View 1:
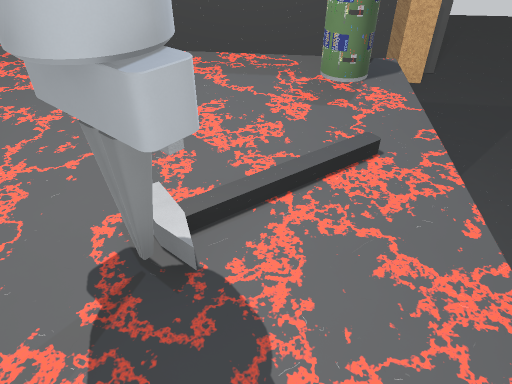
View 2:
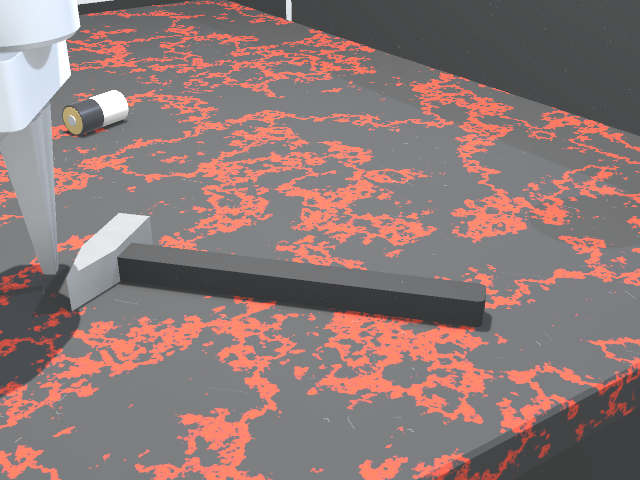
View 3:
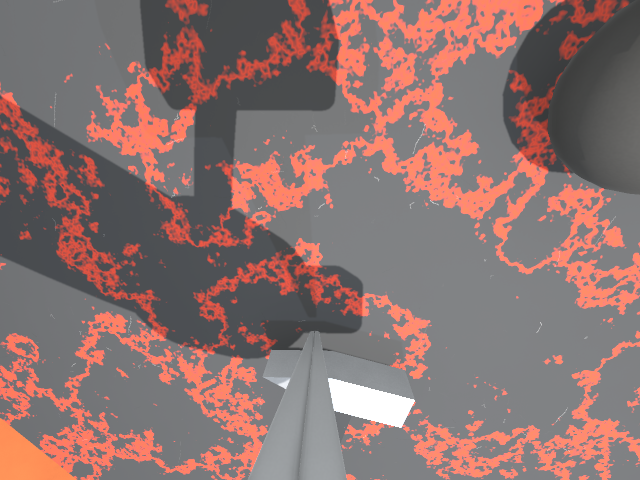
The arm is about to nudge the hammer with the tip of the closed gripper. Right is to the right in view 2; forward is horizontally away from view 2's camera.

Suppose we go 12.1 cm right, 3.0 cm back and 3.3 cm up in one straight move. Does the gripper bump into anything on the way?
Yes
